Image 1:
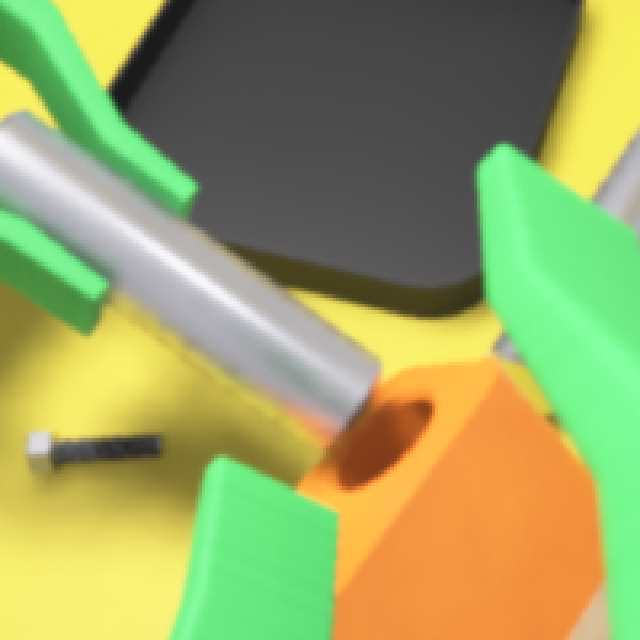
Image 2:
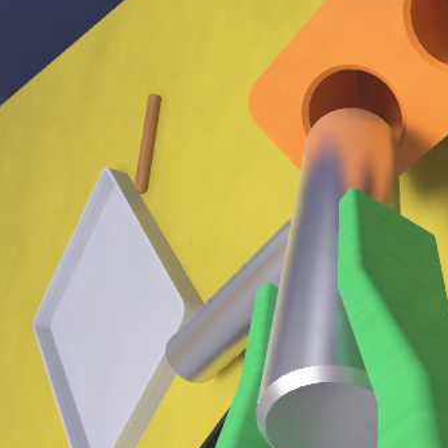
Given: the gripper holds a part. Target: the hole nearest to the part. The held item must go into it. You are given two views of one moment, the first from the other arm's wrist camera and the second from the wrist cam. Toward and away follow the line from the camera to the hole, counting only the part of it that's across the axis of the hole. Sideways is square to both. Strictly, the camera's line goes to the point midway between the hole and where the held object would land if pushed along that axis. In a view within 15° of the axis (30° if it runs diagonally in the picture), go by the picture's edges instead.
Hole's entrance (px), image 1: (381, 439)
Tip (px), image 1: (355, 409)
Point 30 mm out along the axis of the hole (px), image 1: (301, 356)
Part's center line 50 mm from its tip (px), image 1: (191, 295)
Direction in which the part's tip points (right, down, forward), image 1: [0.80, 0.57, 0.18]
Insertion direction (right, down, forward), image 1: [0.62, 0.69, 0.38]
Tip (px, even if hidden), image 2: (351, 148)
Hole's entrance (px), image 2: (352, 120)
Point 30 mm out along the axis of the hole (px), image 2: (320, 152)
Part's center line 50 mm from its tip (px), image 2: (345, 237)
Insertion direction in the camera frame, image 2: [0.30, -0.48, 0.82]
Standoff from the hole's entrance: 8.0 mm
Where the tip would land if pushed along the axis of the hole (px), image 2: (359, 140)
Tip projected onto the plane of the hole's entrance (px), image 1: (375, 430)
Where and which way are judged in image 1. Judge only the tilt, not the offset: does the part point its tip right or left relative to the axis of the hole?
Right
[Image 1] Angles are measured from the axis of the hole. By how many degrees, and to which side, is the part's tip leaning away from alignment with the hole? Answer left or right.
12 degrees, right
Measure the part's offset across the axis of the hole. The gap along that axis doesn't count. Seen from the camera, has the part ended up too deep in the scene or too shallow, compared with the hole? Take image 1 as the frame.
Too deep
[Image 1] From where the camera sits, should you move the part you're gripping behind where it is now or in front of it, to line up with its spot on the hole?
In front
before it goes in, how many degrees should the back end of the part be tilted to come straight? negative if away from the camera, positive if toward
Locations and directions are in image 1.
+13°
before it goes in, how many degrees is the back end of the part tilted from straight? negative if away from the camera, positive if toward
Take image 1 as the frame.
-13°
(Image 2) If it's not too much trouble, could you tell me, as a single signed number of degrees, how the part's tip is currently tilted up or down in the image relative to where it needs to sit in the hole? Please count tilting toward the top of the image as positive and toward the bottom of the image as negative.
+6°
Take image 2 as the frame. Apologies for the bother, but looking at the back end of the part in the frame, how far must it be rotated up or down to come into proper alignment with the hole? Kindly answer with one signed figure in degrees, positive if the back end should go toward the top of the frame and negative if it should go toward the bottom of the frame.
+6°
